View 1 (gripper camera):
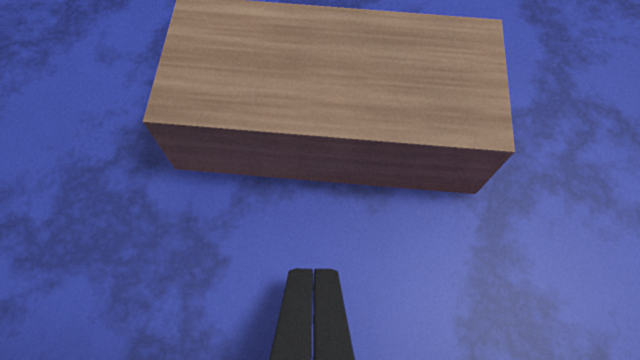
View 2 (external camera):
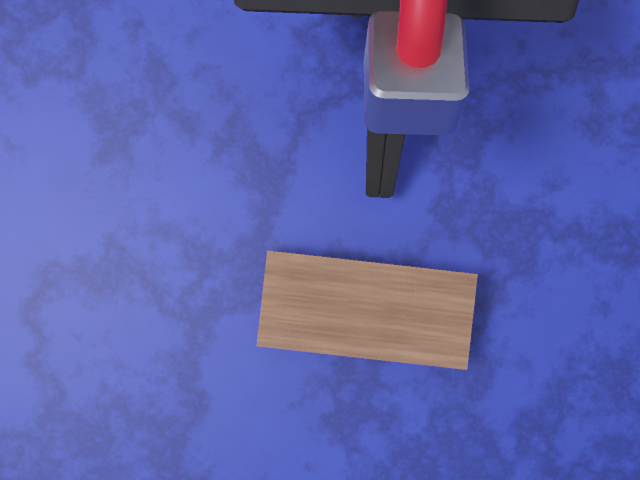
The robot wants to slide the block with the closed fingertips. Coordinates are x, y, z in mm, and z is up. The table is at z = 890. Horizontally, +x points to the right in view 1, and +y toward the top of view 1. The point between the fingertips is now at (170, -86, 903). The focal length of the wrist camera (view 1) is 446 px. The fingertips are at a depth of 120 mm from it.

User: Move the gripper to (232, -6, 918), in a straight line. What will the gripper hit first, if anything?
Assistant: The block

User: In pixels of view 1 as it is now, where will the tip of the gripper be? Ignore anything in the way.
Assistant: (514, 9)

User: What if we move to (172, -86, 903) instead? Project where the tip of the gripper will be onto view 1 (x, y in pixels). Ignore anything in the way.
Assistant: (320, 274)
